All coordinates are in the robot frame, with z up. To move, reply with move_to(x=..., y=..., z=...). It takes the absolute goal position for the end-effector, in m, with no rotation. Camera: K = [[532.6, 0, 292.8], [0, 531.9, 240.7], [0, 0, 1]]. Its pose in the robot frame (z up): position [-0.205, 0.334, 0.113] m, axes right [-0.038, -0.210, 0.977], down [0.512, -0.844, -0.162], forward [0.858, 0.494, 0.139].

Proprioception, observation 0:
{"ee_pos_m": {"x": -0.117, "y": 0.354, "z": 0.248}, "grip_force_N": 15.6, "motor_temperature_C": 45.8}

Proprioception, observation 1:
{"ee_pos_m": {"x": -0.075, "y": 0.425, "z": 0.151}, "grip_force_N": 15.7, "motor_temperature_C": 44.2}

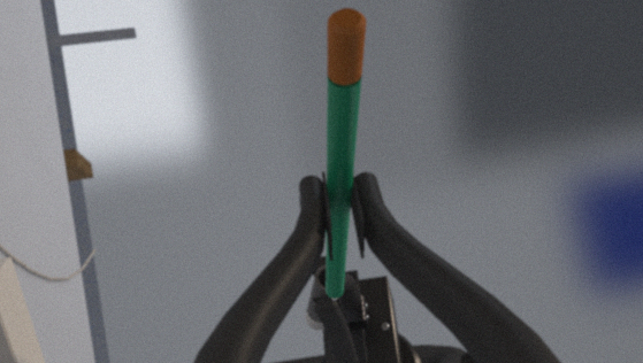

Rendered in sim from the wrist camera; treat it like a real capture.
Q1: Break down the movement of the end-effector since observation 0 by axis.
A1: {"x": 0.042, "y": 0.071, "z": -0.097}
